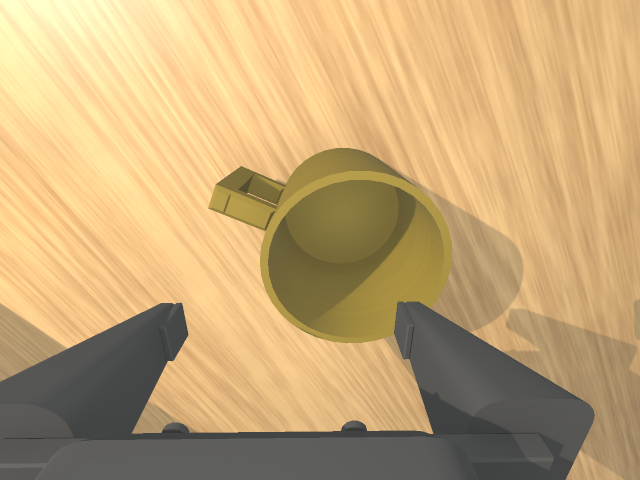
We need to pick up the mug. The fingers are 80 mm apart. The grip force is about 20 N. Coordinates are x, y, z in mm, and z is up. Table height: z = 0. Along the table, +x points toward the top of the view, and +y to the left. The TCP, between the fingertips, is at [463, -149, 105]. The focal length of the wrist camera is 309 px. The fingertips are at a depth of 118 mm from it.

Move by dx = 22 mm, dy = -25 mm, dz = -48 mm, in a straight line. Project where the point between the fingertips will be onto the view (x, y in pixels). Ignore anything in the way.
[346, 221]

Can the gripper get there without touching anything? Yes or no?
No

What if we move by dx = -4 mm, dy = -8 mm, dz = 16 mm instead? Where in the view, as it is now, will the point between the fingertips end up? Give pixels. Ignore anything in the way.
[312, 356]

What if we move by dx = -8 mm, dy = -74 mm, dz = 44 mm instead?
[559, 441]

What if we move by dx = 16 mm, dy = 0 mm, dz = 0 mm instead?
[289, 282]

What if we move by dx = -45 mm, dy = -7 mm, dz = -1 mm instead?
[309, 401]
